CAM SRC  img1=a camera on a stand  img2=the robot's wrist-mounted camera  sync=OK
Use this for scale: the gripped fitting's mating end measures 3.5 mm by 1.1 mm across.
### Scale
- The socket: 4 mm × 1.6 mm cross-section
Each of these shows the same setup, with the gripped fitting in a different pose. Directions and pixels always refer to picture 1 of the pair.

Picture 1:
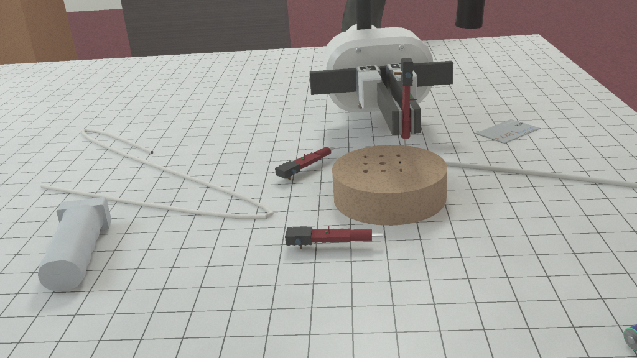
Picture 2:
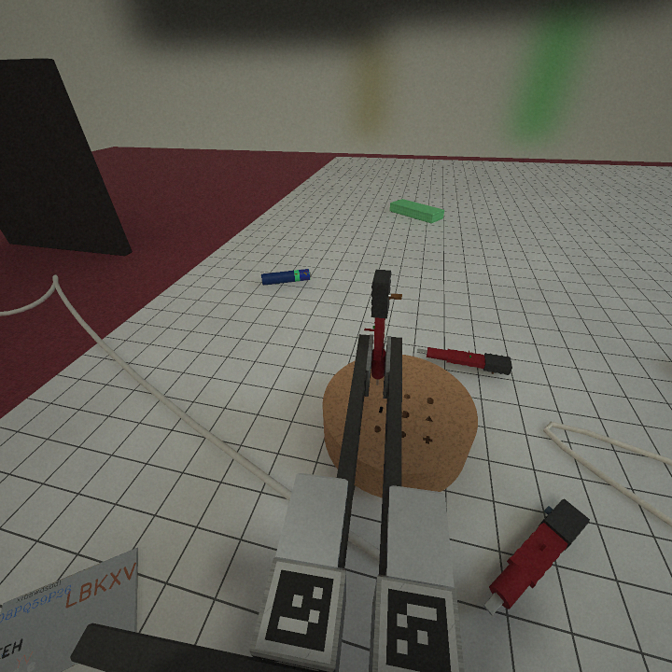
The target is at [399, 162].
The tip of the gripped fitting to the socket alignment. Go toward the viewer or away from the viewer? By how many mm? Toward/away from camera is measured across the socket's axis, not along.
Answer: Away, 4 mm
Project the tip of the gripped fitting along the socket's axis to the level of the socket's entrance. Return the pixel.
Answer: [405, 165]

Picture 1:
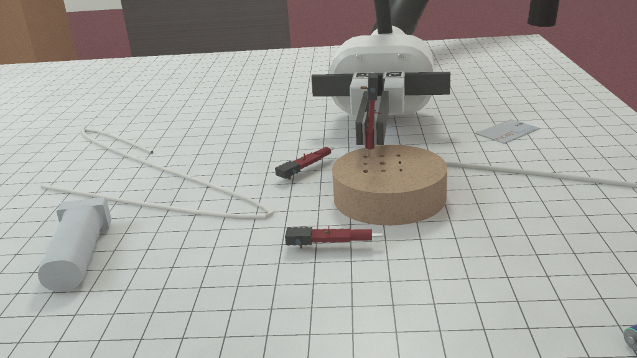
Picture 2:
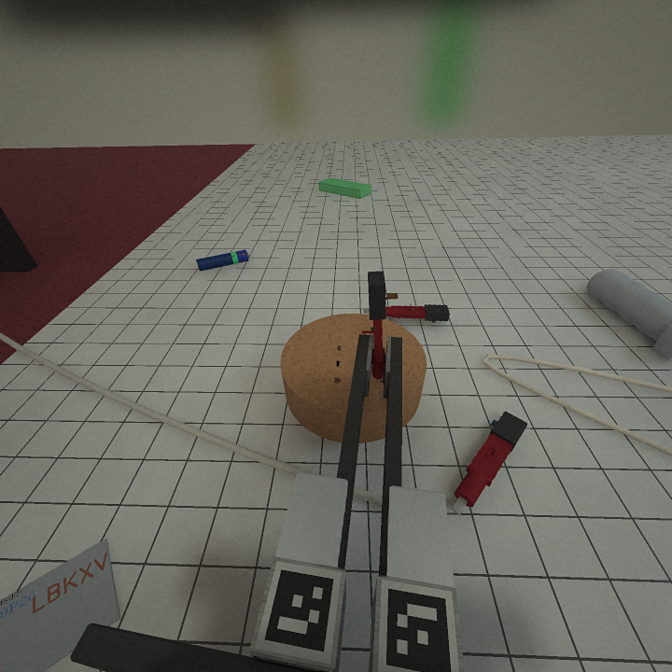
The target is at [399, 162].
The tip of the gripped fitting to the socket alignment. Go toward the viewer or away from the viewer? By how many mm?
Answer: Toward, 12 mm
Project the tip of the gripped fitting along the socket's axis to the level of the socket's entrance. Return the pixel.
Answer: [369, 156]

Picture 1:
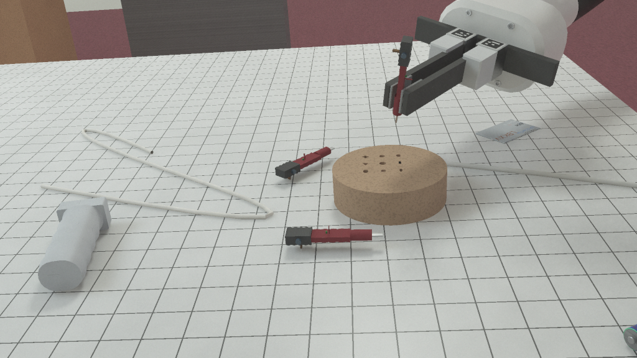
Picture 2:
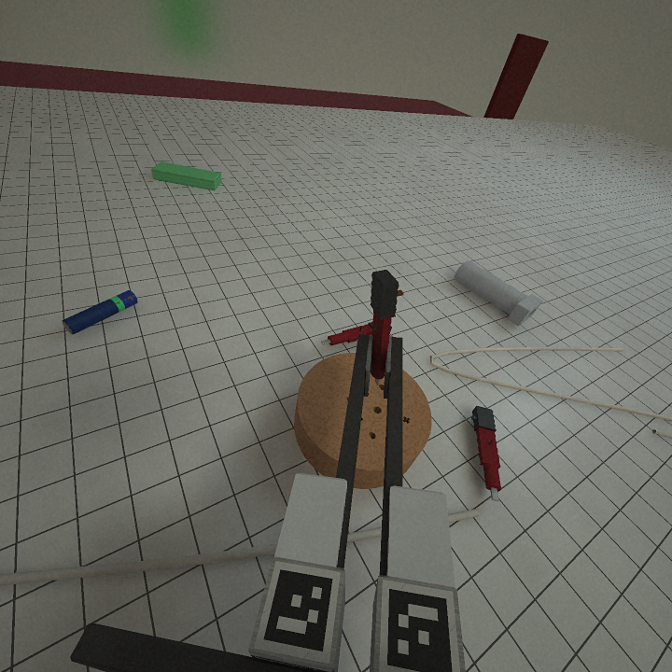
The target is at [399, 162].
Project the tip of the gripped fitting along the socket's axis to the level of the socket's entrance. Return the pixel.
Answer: [396, 162]
